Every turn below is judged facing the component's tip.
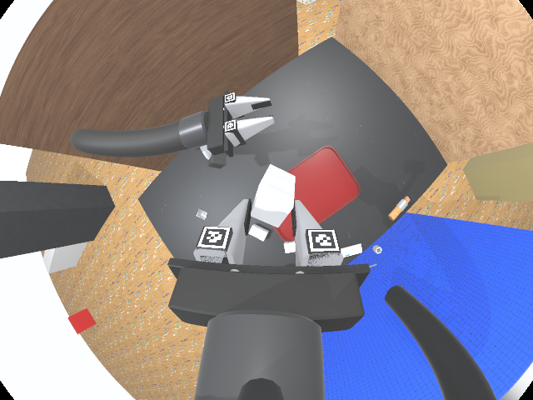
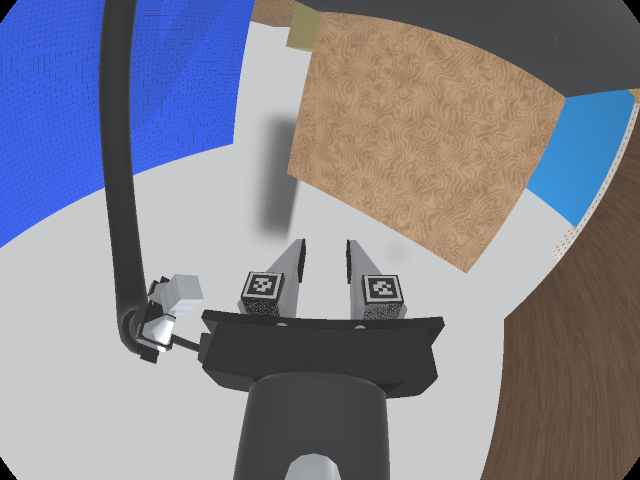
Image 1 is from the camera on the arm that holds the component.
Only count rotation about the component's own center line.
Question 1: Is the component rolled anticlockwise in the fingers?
Yes
